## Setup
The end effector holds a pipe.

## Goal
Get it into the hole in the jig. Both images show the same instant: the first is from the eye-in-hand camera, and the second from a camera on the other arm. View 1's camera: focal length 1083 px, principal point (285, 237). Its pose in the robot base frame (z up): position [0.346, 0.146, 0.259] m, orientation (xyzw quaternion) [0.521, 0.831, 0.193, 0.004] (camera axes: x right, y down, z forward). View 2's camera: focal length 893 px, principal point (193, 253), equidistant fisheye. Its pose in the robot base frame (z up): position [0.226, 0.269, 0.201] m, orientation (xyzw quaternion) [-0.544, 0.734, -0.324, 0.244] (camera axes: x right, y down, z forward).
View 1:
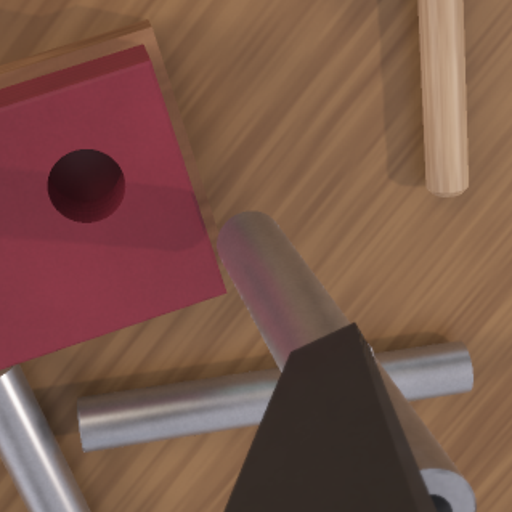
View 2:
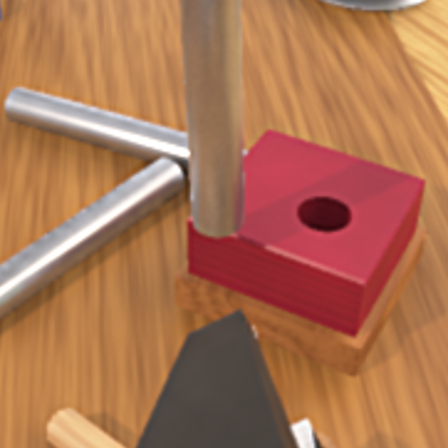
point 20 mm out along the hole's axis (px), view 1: (89, 215)
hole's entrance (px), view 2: (324, 213)
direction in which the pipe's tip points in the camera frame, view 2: [0.05, 0.72, 0.69]

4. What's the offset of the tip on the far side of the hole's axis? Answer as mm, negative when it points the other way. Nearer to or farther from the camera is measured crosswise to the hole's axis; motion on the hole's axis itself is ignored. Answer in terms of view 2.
-18.3

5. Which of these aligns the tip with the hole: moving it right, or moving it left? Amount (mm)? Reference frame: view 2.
28.9 mm right

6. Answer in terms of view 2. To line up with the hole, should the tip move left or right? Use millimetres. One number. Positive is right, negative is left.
28.9
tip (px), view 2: (218, 219)
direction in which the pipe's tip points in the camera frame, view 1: [-0.24, -0.33, 0.91]
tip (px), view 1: (249, 242)
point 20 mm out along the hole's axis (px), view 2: (330, 157)
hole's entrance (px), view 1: (86, 186)
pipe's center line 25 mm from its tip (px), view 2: (215, 142)
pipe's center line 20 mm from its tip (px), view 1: (271, 277)

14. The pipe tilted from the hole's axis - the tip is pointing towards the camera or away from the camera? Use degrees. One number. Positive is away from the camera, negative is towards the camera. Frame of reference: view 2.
2

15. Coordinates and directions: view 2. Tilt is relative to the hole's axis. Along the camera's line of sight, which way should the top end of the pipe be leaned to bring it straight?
Away from the camera

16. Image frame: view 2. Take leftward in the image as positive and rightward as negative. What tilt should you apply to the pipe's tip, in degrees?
2°

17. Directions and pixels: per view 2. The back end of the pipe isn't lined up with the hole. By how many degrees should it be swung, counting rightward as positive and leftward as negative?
+2°
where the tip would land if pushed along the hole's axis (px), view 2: (218, 249)
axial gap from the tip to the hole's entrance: 10.6 mm
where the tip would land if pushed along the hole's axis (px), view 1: (241, 226)
